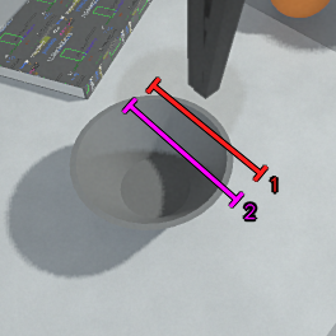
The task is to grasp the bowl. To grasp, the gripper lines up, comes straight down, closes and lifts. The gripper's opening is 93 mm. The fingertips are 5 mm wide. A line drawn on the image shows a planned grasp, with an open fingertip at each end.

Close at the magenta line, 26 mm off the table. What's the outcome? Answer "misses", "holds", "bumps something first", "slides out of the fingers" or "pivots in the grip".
holds
